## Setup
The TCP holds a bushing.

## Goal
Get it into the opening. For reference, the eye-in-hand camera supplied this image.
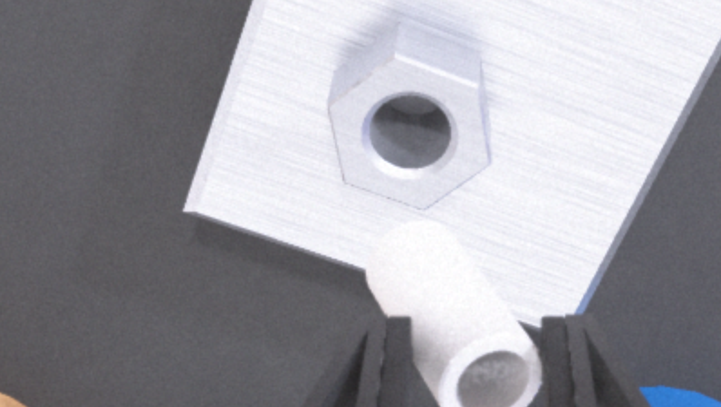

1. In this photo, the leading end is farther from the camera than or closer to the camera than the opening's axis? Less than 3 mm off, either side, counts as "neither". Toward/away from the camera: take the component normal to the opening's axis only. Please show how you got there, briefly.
Leading end at (413, 264), opening at (409, 136)
Gap along the axis ≈ 40.0 mm
Pushed straight in, it lands at (425, 104)
Its miss has a component of 33.0 px closer to the camera
Scale that way ≈ 6.89 px/mm
Offset = 33.0 / 6.89 = 4.8 mm
Answer: Closer

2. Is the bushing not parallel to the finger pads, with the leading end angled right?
No

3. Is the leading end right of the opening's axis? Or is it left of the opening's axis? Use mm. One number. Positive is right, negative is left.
1.7

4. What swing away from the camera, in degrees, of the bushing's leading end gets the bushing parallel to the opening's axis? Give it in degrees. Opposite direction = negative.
-3

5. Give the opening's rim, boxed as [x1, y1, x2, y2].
[368, 98, 451, 172]

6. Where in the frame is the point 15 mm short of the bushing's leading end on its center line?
(464, 340)

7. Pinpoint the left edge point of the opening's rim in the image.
(368, 132)

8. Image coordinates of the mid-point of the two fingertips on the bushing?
(476, 339)

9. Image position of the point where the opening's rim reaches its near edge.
(413, 98)

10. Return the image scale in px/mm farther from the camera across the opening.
6.8

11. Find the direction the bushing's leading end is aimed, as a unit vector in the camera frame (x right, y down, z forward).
[-0.36, -0.48, 0.80]

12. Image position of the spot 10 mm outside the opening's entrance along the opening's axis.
(406, 171)

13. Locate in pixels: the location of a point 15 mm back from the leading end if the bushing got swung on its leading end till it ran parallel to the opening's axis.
(406, 347)

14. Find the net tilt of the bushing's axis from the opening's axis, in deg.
21
